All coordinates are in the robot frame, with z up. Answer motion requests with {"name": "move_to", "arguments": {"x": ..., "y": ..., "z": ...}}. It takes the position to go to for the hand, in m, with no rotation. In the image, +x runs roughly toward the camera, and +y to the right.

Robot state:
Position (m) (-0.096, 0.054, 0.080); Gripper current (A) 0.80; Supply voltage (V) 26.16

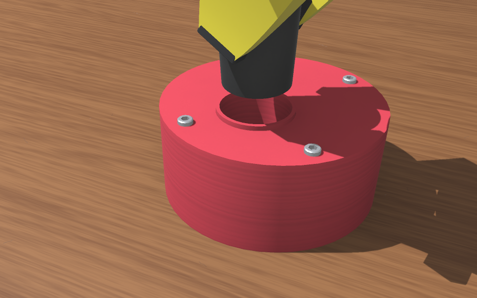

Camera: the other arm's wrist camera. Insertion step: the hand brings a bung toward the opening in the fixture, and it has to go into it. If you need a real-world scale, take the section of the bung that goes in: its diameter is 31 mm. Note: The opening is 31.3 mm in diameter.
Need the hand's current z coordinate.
0.080 m

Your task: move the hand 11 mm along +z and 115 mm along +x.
{"name": "move_to", "arguments": {"x": 0.019, "y": 0.054, "z": 0.091}}

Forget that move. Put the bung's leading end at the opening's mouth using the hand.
{"name": "move_to", "arguments": {"x": -0.098, "y": 0.054, "z": 0.067}}
